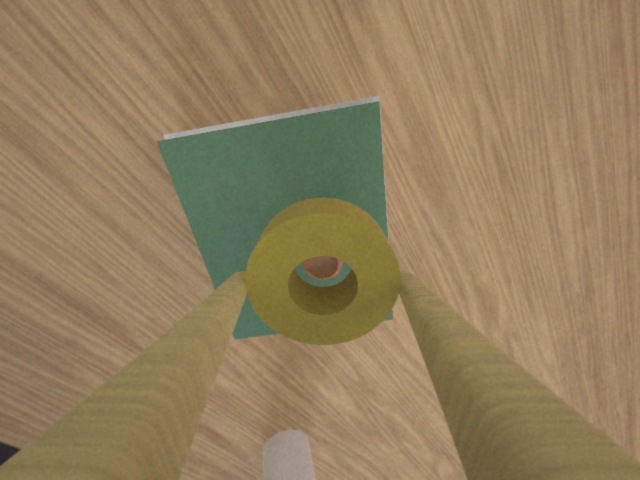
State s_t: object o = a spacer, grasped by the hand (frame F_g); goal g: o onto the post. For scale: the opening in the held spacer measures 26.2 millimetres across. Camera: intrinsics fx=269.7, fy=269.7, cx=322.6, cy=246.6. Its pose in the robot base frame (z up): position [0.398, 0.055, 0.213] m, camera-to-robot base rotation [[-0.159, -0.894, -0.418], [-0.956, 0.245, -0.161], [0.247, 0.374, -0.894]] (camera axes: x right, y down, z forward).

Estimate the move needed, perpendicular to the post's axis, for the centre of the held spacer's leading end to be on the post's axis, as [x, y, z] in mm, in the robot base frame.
[-1.5, 0.5, -0.1]

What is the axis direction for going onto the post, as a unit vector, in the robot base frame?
[0.00, -0.25, -0.97]

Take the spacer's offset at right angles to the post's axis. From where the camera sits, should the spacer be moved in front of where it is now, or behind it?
behind

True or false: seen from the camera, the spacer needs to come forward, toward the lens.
False

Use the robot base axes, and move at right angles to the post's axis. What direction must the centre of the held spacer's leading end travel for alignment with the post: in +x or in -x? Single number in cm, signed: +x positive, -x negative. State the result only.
-0.15

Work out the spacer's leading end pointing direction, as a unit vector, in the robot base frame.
[0.00, -0.25, -0.97]

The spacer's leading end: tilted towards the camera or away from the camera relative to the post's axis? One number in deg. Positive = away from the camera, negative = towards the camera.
0

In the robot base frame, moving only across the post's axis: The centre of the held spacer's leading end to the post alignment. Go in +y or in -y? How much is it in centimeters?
+y, 0.05 cm
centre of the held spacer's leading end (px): (323, 261)
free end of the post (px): (322, 264)
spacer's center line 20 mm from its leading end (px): (323, 287)
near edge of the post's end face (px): (322, 250)
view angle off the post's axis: 29°
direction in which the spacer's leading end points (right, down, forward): [0.00, -0.42, 0.91]

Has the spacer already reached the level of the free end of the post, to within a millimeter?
yes
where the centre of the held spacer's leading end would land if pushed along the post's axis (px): (323, 261)
